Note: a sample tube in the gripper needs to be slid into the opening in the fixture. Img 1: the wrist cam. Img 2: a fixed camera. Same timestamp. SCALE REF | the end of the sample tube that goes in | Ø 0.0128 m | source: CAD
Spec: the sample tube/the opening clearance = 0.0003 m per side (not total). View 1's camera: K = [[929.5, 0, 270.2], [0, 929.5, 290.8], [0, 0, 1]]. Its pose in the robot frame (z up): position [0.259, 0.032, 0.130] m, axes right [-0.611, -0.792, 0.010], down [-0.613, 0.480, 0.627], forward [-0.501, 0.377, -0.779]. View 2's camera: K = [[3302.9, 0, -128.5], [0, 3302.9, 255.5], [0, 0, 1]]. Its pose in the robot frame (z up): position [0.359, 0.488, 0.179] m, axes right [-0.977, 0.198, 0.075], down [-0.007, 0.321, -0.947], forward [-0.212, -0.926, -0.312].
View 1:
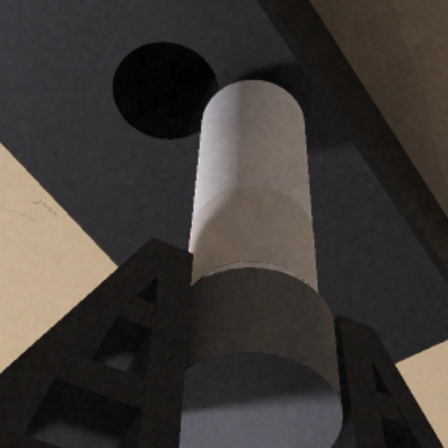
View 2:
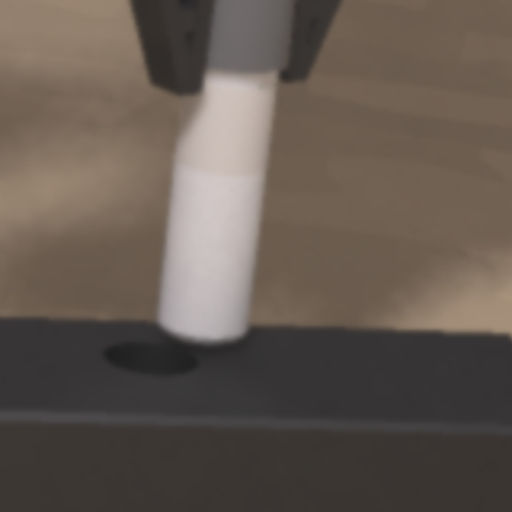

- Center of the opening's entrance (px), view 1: (166, 92)
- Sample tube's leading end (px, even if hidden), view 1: (253, 123)
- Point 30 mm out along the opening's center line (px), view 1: (142, 231)
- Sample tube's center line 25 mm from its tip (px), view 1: (252, 239)
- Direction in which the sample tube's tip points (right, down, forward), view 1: [-0.01, -0.63, 0.78]
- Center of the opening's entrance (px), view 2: (150, 358)
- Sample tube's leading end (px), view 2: (201, 329)
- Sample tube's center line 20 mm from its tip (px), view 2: (217, 195)
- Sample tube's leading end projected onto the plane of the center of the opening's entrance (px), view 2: (200, 342)
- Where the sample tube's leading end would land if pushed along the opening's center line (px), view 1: (253, 115)
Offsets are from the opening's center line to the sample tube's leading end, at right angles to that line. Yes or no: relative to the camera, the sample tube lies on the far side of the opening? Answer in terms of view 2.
Yes
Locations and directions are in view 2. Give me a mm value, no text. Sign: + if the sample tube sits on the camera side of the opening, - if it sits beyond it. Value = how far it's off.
-9
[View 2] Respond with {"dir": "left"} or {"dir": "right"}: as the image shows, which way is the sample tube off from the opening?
{"dir": "right"}
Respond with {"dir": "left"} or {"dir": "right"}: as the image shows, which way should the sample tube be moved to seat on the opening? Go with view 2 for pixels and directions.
{"dir": "left"}
